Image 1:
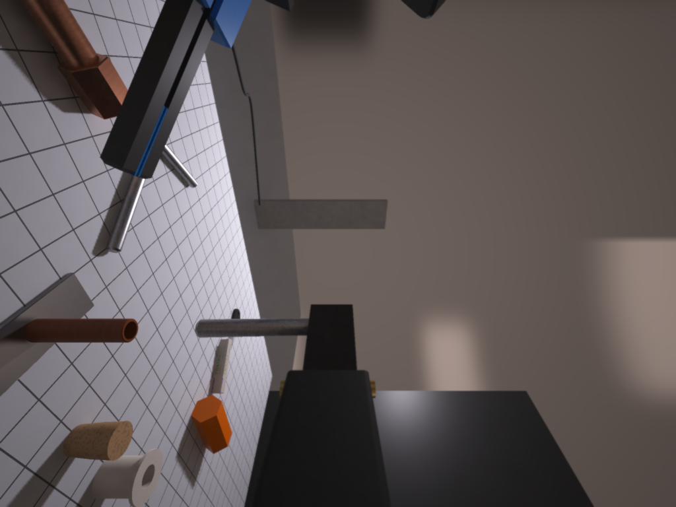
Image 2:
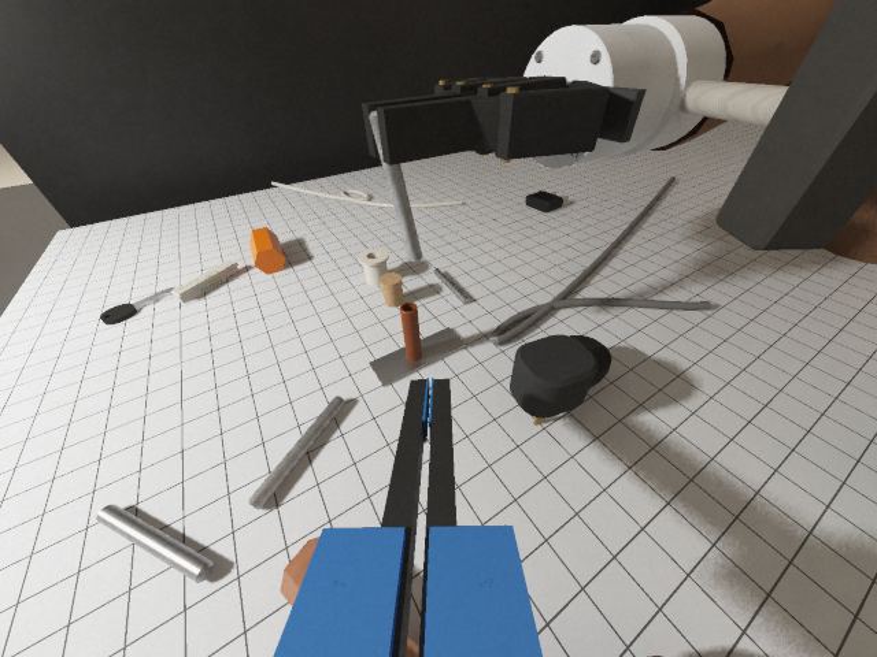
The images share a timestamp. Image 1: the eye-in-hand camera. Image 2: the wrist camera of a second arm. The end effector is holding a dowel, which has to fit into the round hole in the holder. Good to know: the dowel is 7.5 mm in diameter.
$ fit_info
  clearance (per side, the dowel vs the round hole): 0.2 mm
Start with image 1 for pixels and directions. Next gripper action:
Tilt the dowel's tail end 9 deg nearer to the camera, pivoting on its tip. Move the dowel 0.8 mm toward the bottom of the picture and 7.8 mm further from the camera. Then push it straight in.
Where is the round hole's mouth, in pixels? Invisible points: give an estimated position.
(130, 330)
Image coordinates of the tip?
(197, 328)
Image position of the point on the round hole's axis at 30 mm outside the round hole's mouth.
(197, 330)
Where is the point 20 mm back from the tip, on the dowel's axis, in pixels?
(246, 327)
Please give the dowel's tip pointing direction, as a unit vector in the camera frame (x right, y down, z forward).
[-0.99, -0.03, -0.16]
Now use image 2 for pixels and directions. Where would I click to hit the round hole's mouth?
(408, 307)
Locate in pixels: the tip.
(416, 259)
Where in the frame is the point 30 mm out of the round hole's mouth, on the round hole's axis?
(403, 262)
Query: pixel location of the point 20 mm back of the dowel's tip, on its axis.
(406, 222)
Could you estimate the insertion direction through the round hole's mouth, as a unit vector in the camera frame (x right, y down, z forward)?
[0.03, 0.75, 0.66]
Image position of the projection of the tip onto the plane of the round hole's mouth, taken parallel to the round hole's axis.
(420, 310)
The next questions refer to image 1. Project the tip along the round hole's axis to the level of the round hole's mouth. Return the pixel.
(118, 328)
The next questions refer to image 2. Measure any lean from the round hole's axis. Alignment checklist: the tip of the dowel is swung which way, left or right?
right
